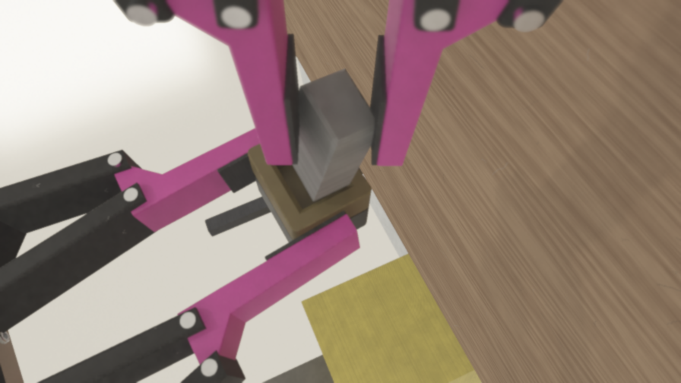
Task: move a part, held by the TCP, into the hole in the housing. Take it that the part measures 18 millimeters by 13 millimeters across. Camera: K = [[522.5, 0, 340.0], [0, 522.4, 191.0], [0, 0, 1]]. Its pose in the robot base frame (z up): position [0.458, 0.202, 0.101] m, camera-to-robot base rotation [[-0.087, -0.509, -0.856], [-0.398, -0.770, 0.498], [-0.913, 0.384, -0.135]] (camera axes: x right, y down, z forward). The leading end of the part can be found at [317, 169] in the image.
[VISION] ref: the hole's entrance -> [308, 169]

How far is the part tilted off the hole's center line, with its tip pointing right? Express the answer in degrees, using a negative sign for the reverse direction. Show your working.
Tip at [317, 169]
30 mm back along its center line: [334, 124]
If it were straight, that would be at [313, 115]
The difference has a component of 19.5 px right
At about 3.83 px/mm, that's 19.5 / 3.83 = 5.1 mm
Its back end leans asin(5.1 / 30) = 10° that way, so its tip points left
=> -10
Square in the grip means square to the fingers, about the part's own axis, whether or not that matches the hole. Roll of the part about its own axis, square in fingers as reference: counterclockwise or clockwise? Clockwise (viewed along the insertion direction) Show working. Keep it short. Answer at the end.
Across its tip, its midline runs from [304, 148] to [329, 191]
Square in the fingers, that would run from [317, 146] to [316, 193]
So it's rolled about 30° counterclockwise
=> counterclockwise
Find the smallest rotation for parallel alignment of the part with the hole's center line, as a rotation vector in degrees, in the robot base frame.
[0, -7, 9]
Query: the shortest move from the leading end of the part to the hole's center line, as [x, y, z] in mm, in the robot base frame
[0.4, 2.1, 2.1]
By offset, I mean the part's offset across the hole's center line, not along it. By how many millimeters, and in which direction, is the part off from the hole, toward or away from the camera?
1.3 mm toward the camera
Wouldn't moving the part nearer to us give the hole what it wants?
No
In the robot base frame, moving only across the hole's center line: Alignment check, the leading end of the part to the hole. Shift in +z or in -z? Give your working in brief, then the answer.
Move right ≈ -2.7 mm, along [-0.09, -0.31, -0.95]
Move away from the camera ≈ 1.3 mm, along [0.09, 0.94, -0.32]
z: -2.7 × -0.95 + 1.3 × -0.32 = 2.1 mm
=> +z
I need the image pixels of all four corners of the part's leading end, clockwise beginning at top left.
[289, 155], [319, 142], [344, 184], [314, 198]
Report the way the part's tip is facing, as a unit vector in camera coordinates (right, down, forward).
[-0.19, 0.35, 0.92]
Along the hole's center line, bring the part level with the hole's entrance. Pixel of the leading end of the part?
[317, 172]
